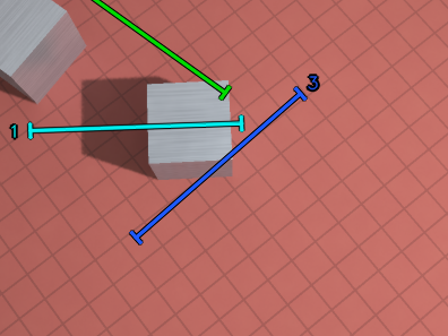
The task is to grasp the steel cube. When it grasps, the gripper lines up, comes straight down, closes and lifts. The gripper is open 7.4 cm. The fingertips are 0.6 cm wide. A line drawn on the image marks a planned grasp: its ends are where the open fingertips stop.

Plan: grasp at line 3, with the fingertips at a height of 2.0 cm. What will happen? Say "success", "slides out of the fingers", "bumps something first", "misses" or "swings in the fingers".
slides out of the fingers
